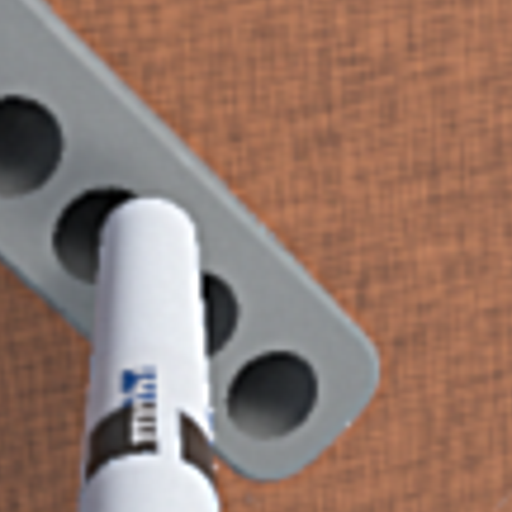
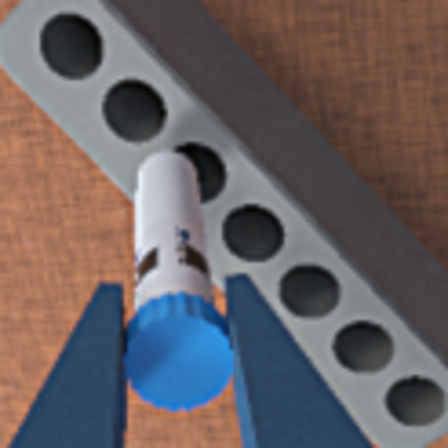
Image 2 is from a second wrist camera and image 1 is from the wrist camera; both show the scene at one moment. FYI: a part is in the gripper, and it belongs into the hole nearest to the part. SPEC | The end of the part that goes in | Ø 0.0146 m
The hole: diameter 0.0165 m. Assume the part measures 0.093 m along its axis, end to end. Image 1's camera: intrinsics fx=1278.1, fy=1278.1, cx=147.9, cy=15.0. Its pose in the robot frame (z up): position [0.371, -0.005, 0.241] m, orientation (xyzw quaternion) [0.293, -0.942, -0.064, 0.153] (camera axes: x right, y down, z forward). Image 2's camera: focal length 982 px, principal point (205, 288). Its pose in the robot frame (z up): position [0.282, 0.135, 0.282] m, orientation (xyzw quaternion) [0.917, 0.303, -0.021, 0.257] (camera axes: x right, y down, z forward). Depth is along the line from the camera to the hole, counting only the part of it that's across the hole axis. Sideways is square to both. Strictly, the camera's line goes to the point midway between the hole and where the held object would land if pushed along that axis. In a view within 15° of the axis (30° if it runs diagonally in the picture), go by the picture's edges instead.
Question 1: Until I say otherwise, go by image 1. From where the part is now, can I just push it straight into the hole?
Not yet. Tilt the part's back end 14 degrees right, pivoting on its tip. Move the part 6 mm left. Then guide it straight in.
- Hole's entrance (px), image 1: (103, 235)
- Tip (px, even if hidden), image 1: (148, 239)
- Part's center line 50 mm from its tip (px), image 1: (148, 416)
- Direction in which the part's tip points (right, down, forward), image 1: [0.00, -0.25, 0.97]
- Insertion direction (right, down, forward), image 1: [-0.25, -0.21, 0.95]
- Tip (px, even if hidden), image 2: (167, 178)
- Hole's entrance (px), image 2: (194, 173)
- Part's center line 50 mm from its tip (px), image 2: (172, 259)
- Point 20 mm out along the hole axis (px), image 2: (177, 204)
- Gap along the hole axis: 4 mm
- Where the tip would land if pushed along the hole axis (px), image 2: (170, 173)
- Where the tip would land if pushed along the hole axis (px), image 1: (142, 231)
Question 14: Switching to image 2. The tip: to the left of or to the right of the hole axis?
Left
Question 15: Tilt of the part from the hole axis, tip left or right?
Left
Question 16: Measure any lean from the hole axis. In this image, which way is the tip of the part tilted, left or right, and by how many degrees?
Left, 11 degrees
